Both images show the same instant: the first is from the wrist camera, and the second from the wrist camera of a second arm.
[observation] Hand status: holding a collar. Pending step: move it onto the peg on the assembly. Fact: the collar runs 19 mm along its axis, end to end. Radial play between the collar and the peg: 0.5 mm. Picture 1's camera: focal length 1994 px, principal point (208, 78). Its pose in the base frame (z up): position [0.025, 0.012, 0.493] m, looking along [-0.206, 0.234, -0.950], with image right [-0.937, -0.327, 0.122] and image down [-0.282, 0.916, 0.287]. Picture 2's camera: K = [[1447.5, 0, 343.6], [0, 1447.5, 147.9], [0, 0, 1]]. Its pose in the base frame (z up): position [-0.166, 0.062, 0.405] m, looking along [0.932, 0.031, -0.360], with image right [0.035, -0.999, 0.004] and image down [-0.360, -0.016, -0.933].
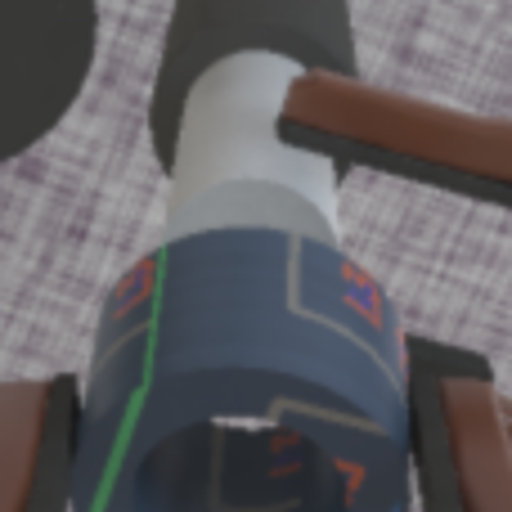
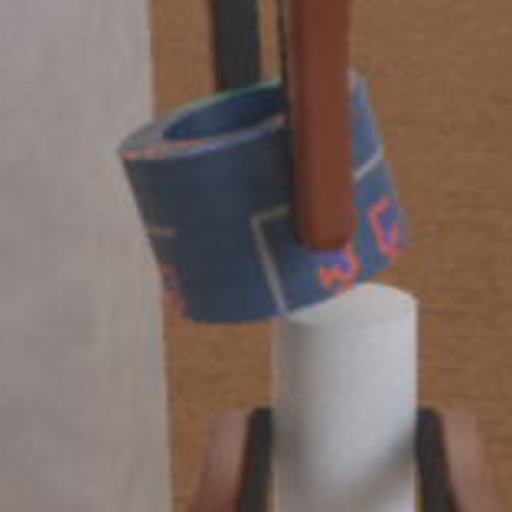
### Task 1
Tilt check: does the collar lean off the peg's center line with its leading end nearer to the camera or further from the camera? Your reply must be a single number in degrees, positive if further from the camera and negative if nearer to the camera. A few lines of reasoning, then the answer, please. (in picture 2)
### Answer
If it were straight, the collar would be seen about 74° from end-on
It's seen about 71° from end-on
Its tail end leans 74 - 71 = 3° nearer to the camera, so its leading end points further from the camera
So: 3
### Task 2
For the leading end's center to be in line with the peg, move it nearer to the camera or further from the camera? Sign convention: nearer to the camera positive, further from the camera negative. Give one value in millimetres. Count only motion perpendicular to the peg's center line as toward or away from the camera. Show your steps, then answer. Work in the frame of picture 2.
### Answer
Picture 2: leading end at (289, 269), peg at (344, 303)
Picture 1: leading end at (249, 352), peg at (249, 266)
Let g be the gap along the axis, d the offset away from picture 2's camera, and s the offset to the right in picture 2
s ≈ -6.0 mm
In picture 2 it looks 3.7 mm out along the axis: 0.95 g + 0.31 d + 0.01 s = 3.7
In picture 1 it looks 0.3 mm across the axis (right is positive): -0.97 d + 0.24 s = 0.3
Solving: g = 4.5 mm, d = -1.8 mm
So: -1.8
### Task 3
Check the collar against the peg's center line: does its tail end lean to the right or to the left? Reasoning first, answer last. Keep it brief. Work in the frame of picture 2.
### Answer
Leading end at (289, 269)
10 mm back along its center line: (263, 186)
If it were straight, that would be at (289, 181)
The difference has a component of 25.9 px to the left
At about 9.17 px/mm, that's 25.9 / 9.17 = 2.8 mm
Its tail end leans asin(2.8 / 10) = 16° that way, so its leading end points to the right
So: left
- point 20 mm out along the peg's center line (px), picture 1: (245, 351)
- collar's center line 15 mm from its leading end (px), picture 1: (241, 468)
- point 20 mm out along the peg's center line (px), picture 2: (344, 129)
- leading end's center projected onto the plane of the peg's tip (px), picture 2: (290, 308)
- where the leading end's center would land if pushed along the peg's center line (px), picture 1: (250, 332)
